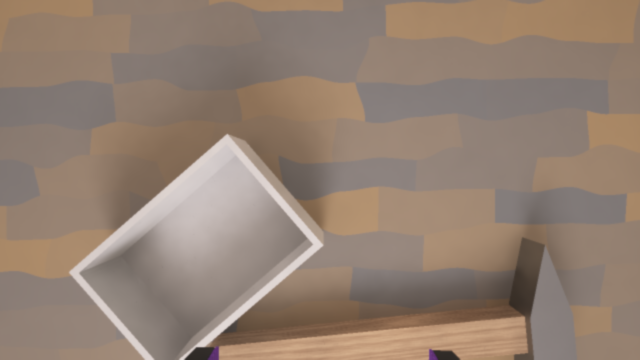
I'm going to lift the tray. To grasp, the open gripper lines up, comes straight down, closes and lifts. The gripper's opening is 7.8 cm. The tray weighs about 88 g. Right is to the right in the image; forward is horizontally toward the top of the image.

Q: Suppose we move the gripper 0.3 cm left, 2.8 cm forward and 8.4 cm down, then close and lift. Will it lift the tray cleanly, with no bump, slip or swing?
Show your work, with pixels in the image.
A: Open fingertips: (253, 237) and (383, 238)
Their height above the table: 3.4 cm
Way in: clear.
The fingers overlap it by 1.2 cm from their tips.
Width at the pads: 0.8 cm
Once gripped, the pads press on it about 20° from head-on.
Weight: about 88 g
Center of mass: (211, 248), 7.0 cm horizontally from the middle of where it's gripped
The pads can hold that.
Answer: Yes
